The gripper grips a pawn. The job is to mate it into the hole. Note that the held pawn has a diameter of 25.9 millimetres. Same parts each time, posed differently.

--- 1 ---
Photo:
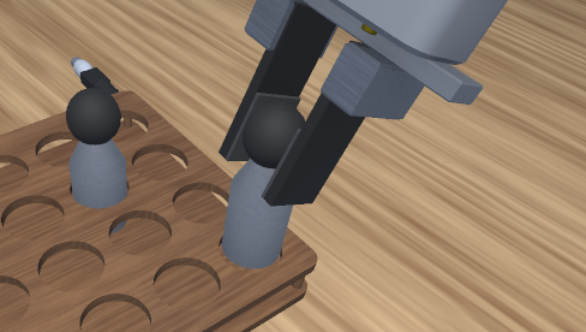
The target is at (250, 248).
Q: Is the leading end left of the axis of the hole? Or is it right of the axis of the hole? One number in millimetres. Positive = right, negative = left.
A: 0.0

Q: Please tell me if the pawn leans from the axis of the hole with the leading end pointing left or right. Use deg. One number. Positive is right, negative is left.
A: 0
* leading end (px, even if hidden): (250, 247)

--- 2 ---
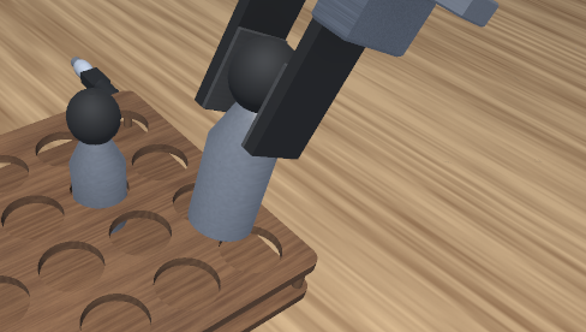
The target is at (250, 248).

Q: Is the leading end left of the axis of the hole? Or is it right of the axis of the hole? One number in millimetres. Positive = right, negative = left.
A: -14.6

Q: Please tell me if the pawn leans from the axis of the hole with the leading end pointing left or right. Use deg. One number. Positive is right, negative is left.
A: -7
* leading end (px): (219, 220)

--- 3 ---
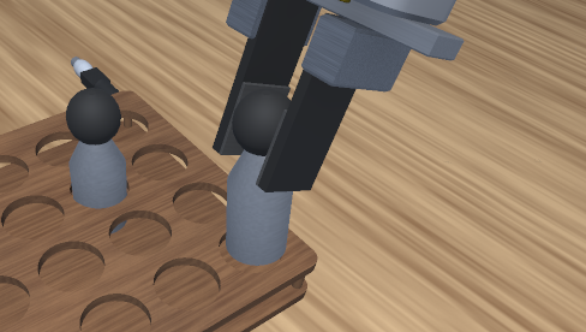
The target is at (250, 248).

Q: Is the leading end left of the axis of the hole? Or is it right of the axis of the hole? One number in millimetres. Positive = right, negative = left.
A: 1.9

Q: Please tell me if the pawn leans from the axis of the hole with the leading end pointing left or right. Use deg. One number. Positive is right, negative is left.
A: 6
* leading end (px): (255, 245)

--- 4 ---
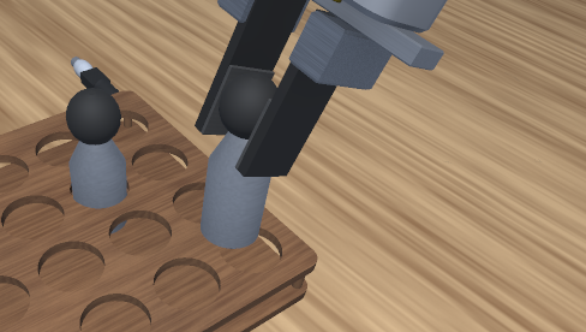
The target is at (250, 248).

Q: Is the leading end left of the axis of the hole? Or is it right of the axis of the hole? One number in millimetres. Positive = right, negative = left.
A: -10.8

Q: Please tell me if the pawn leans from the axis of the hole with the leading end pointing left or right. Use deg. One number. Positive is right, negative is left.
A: 0
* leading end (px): (229, 229)

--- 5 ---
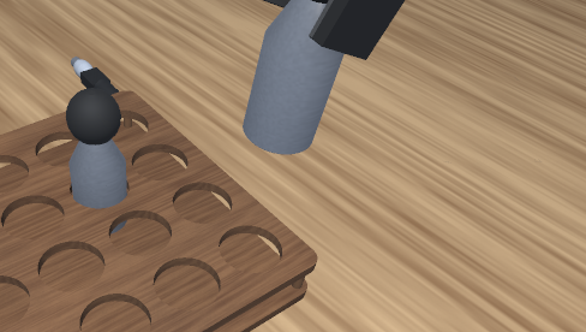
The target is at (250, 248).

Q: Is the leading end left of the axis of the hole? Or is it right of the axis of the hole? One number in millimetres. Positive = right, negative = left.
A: 0.7

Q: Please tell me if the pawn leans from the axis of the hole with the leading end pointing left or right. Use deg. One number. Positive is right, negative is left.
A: -4
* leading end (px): (277, 132)

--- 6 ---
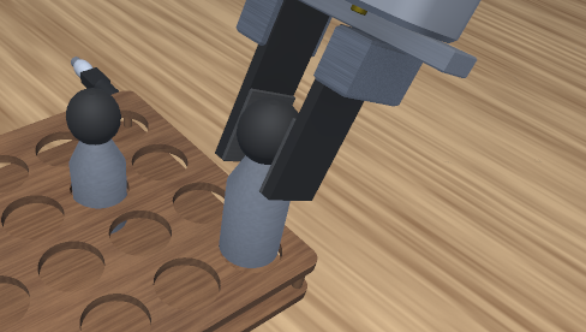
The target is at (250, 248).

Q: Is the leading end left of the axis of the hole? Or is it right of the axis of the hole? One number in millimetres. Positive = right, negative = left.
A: -1.1

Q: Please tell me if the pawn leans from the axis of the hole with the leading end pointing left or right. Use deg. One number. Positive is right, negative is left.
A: 1
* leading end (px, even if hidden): (248, 246)

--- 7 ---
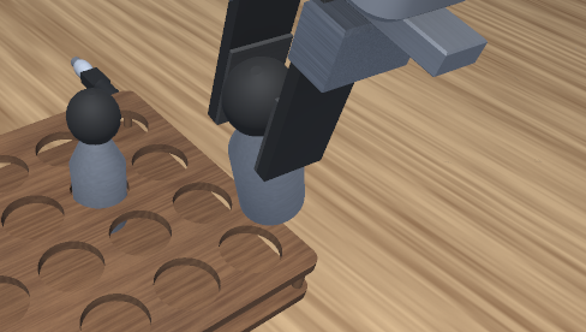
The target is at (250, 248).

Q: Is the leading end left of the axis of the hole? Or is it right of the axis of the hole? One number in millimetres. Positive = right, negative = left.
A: 3.9

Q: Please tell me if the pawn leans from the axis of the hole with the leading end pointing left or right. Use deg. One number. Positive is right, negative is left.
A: 10
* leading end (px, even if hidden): (271, 197)

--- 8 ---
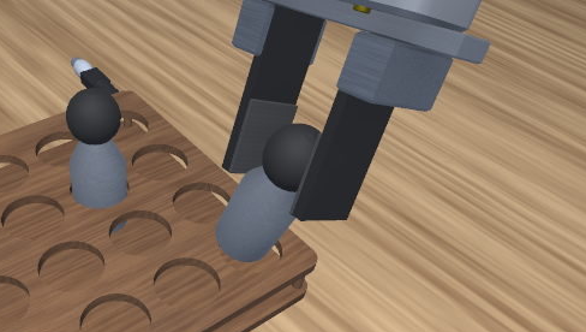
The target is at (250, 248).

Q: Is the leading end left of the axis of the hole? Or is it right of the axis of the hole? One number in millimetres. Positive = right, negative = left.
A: -4.1

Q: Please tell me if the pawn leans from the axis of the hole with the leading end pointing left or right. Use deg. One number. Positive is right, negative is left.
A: -12
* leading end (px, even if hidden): (243, 236)
